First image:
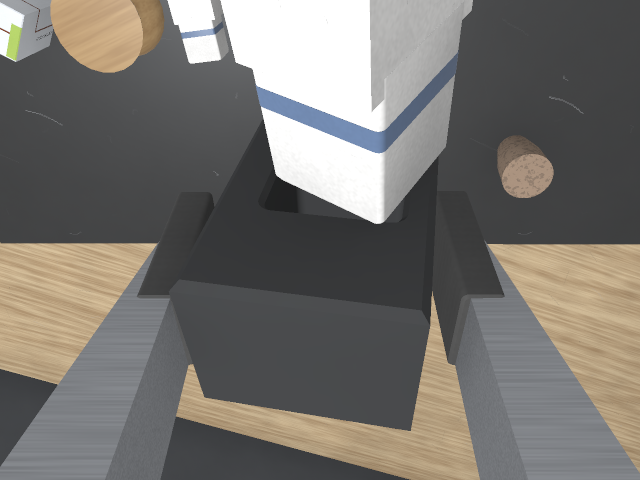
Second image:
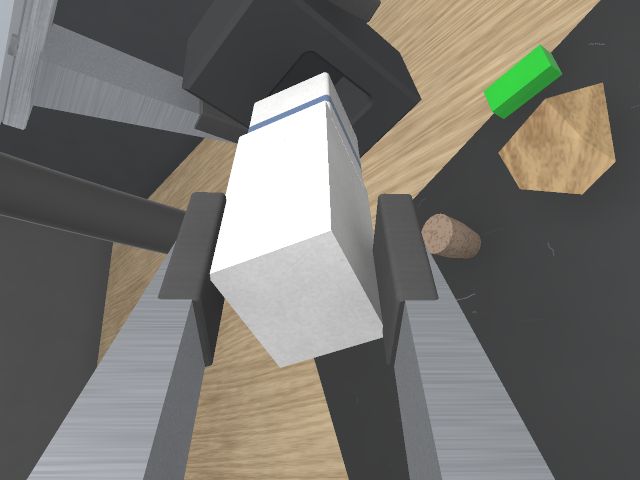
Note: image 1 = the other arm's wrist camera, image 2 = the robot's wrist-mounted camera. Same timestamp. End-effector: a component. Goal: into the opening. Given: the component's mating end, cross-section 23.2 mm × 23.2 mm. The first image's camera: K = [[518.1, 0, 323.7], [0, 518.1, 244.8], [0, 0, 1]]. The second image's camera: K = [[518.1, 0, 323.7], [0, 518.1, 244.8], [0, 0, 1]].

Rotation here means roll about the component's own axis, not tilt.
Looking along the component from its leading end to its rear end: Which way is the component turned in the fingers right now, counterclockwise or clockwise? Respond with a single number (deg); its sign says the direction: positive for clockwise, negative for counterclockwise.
25
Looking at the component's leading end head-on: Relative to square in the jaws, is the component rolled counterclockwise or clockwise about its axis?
clockwise
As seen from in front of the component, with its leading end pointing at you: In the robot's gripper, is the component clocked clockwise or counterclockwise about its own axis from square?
clockwise
